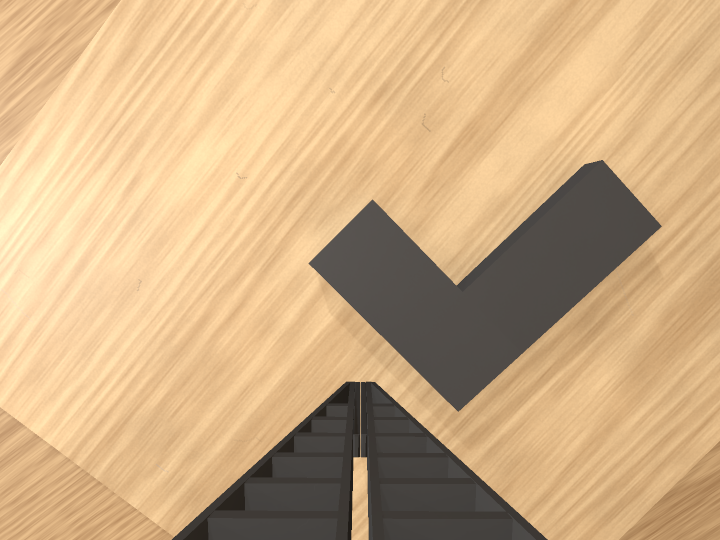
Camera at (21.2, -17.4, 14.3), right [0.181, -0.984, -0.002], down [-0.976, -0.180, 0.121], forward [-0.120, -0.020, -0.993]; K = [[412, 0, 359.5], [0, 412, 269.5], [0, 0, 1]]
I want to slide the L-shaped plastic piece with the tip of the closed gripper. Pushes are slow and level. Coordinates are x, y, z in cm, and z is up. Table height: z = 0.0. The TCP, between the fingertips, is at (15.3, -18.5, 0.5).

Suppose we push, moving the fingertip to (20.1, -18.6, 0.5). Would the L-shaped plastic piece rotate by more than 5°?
Yes
